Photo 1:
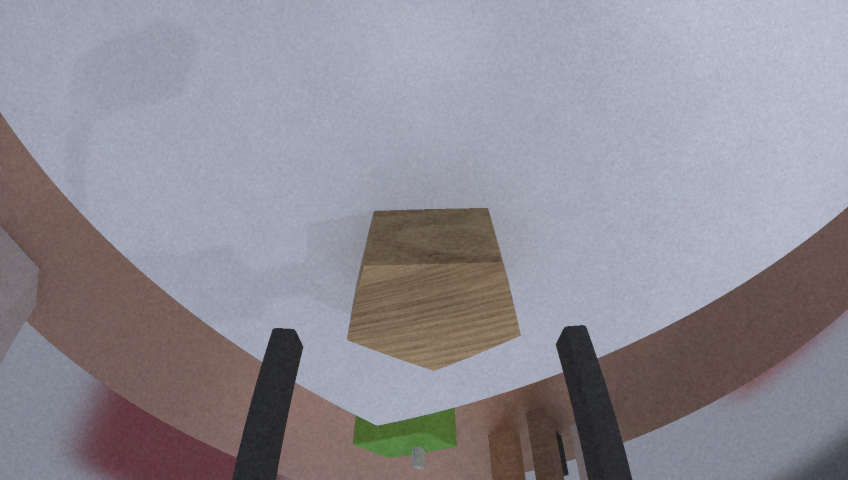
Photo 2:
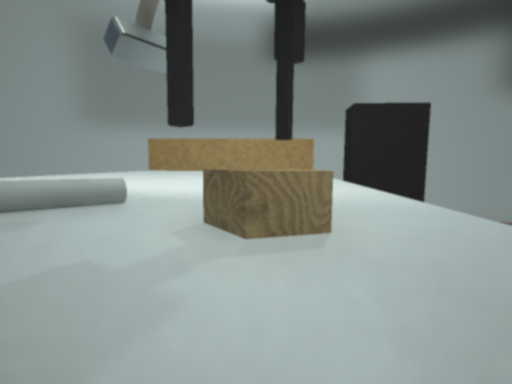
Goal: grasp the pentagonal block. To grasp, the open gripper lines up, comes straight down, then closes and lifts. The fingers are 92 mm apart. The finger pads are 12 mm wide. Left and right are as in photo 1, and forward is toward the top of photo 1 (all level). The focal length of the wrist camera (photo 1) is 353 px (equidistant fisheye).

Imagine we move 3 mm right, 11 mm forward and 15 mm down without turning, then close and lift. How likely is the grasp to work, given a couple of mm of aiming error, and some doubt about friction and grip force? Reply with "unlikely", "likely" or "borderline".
unlikely
